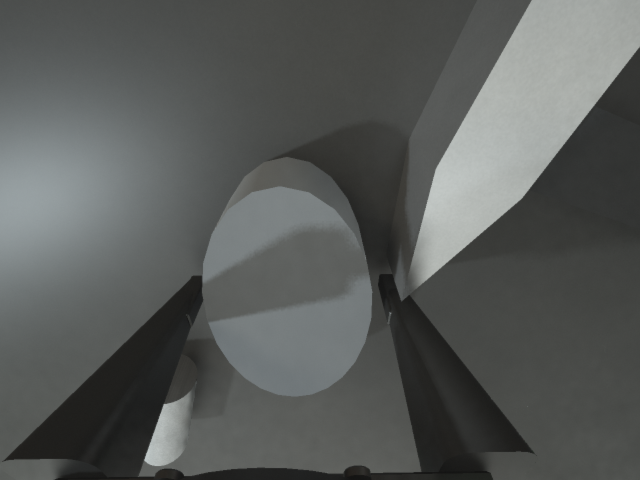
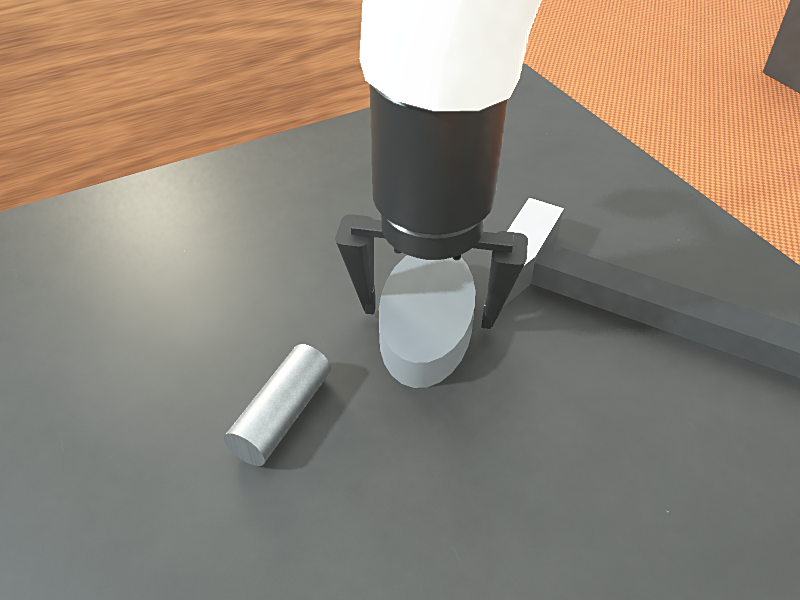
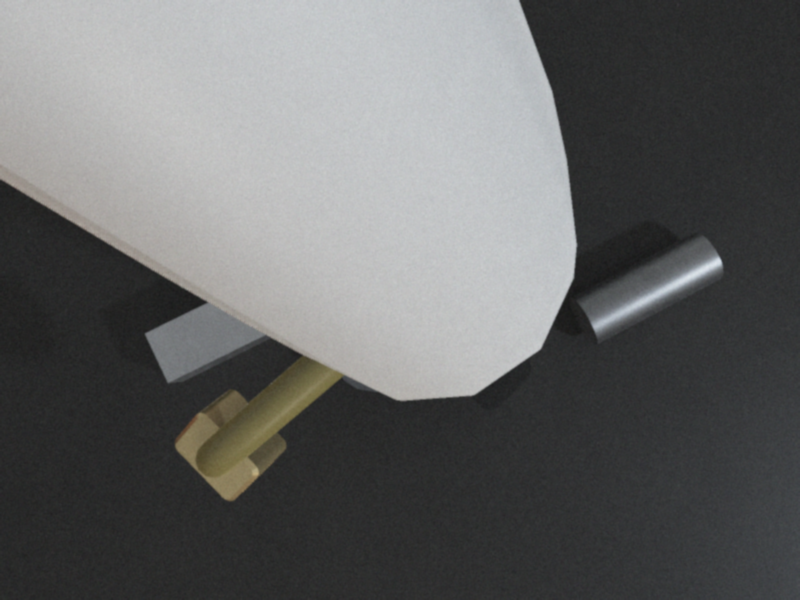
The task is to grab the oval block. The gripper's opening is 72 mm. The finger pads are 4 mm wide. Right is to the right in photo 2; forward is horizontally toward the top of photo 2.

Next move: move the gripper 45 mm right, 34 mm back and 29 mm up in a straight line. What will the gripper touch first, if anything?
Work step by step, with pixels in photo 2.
Path of the gripper's tip: (427, 317) to (504, 326)
Height above the table: 5 mm to 34 mm
After 7 mm, a finger hits the oval block at (382, 310).
Answer: The oval block
